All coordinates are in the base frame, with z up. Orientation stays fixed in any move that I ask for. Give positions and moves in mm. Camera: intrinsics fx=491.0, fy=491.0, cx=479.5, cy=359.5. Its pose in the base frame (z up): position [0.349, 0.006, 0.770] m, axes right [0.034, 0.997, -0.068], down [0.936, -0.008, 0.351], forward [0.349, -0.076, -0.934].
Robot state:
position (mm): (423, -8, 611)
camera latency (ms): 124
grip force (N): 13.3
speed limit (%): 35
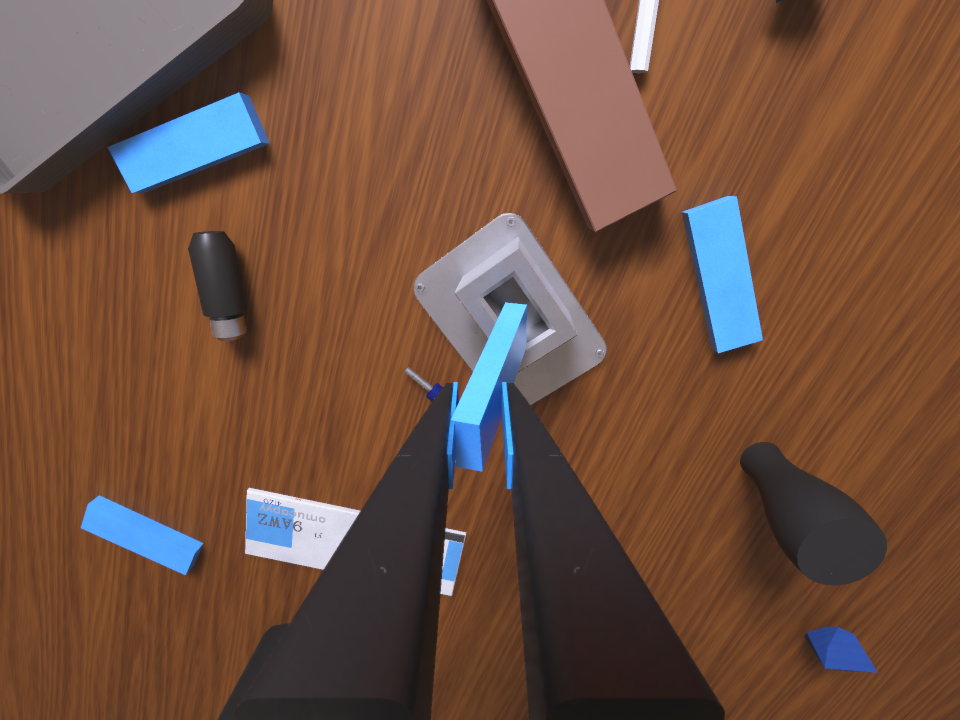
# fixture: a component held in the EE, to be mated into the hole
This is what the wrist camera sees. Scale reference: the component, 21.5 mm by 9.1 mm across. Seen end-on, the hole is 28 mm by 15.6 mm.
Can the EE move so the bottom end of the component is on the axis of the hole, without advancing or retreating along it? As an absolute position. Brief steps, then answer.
Now at (423, -8, 611)
Move by (-4, 0, 0)
x: 423 - 4 = 419
y: -8 + 0 = -8
z: 611 + 0 = 611
Answer: (419, -8, 611)
